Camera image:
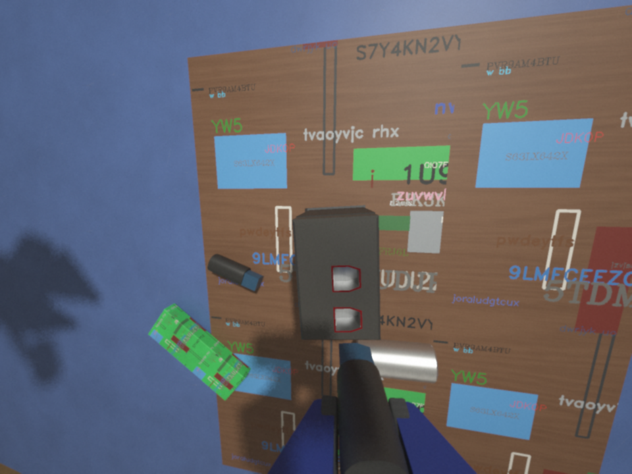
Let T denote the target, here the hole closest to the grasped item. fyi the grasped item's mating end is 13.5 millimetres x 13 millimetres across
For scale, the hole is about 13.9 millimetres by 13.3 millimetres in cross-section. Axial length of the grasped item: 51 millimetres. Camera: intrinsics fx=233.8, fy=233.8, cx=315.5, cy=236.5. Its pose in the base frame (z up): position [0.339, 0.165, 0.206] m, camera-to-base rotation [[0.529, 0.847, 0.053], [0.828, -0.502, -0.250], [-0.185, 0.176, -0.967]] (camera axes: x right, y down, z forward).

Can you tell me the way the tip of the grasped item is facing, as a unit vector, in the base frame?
[0.00, -0.14, -0.99]
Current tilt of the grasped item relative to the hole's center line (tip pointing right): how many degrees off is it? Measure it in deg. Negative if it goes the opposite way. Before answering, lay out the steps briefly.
Tip at (354, 356)
30 mm back along its center line: (363, 414)
If it were straight, that would be at (360, 420)
The difference has a component of 3.3 px right
At about 3.2 px/mm, that's 3.3 / 3.2 = 1.0 mm
Its tail end leans asin(1.0 / 30) = 2° that way, so its tip points left
Final answer: -2
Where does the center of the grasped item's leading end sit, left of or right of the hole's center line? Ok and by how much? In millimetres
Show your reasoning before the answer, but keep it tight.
Tip at (354, 356), hole at (347, 319)
Gap along the axis ≈ 29.1 mm
Pushed straight in, it lands at (351, 321)
Its miss has a component of 2.9 px right
Scale that way ≈ 1.78 px/mm
Offset = 2.9 / 1.78 = 1.6 mm
Final answer: 1.6 mm right
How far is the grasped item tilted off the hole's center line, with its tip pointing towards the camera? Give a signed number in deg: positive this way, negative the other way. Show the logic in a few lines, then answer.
Tip at (354, 356)
30 mm back along its center line: (363, 414)
If it were straight, that would be at (360, 420)
The difference has a component of 5.4 px towards the camera
At about 2.72 px/mm, that's 5.4 / 2.72 = 2.0 mm
Its tail end leans asin(2.0 / 30) = 4° that way, so its tip points away from the camera
Final answer: -4
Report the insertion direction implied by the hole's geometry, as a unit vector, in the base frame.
[-0.05, -0.08, -1.00]
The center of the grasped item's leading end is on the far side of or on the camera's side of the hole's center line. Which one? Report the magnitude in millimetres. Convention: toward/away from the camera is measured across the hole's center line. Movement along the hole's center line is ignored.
1.3 mm to the far side
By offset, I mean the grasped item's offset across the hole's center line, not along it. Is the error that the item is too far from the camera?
Yes
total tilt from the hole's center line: 4°
